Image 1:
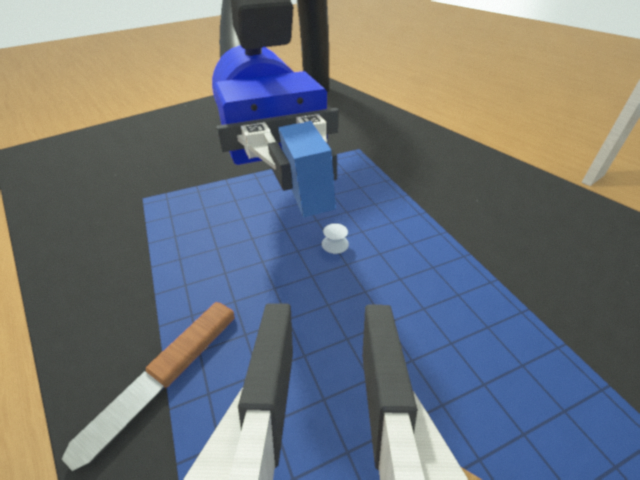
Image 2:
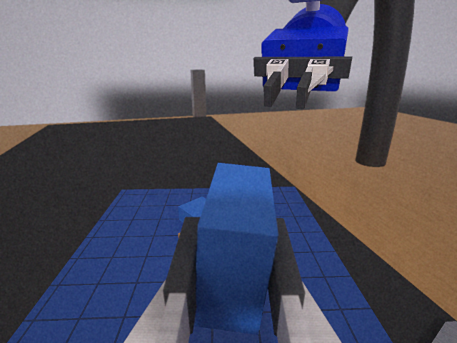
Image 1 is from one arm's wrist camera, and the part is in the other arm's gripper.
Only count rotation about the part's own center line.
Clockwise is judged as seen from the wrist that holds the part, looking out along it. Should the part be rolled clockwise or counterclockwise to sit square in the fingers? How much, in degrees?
5 degrees counterclockwise

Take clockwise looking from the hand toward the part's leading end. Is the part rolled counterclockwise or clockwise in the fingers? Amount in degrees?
5 degrees clockwise

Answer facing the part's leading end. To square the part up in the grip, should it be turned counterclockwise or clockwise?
clockwise

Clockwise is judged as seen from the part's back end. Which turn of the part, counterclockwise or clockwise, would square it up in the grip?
counterclockwise

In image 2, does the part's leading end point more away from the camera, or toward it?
away
